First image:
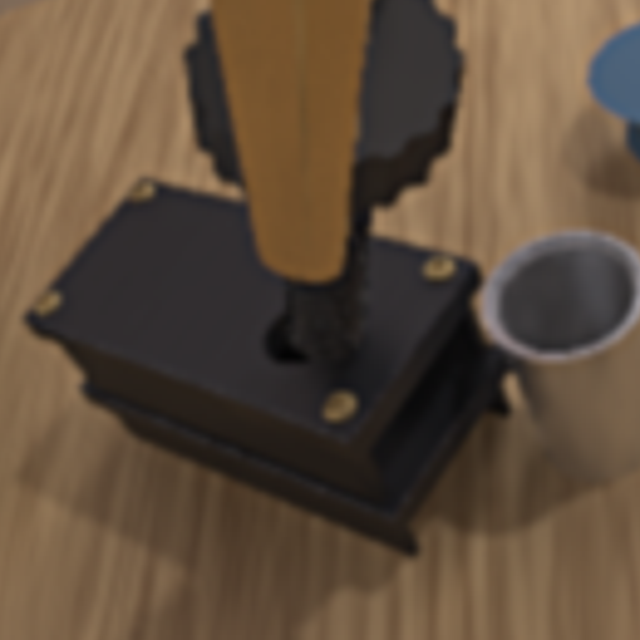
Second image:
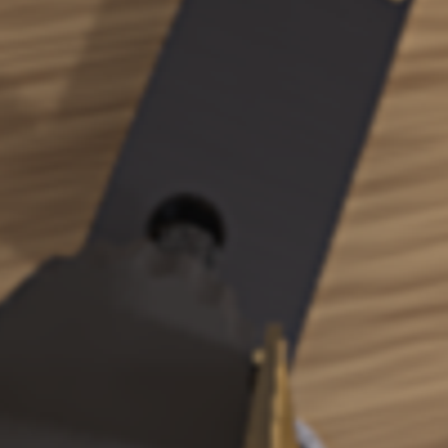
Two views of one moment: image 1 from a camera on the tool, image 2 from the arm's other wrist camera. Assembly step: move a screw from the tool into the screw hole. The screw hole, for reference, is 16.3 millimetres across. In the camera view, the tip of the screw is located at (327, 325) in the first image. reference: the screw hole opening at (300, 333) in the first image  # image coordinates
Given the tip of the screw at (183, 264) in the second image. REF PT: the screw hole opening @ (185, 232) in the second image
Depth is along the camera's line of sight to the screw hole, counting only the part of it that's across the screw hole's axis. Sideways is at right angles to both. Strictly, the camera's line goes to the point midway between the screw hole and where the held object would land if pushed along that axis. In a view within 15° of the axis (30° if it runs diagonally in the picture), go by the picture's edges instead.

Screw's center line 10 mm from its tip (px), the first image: (326, 302)
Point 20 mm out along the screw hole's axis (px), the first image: (263, 267)
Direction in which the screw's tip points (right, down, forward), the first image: [-0.03, 0.26, 0.96]
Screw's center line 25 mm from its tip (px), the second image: (167, 294)
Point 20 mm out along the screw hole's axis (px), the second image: (194, 209)
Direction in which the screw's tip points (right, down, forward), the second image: [0.00, -0.25, 0.97]
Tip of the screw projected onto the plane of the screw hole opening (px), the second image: (182, 267)
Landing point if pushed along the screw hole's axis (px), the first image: (332, 335)

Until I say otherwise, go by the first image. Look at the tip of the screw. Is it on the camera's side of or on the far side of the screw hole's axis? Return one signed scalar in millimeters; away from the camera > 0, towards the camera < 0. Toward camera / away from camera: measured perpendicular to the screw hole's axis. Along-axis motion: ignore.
-4.9

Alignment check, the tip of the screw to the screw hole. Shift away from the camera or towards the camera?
Away

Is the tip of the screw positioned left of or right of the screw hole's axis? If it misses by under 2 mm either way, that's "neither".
Right

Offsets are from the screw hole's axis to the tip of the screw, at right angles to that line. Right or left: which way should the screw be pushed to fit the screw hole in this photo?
It should be pushed to the left.

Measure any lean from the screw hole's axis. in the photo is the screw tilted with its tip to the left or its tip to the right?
left

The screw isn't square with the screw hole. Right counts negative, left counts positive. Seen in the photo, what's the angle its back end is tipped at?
-11°

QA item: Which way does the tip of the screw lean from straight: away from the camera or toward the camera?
The tip leans 22° away from the camera.

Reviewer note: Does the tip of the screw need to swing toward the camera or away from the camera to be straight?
The tip needs to swing 22° toward the camera.

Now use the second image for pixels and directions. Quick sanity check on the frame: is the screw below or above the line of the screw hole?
Below

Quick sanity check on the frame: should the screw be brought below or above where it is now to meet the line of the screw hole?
Above
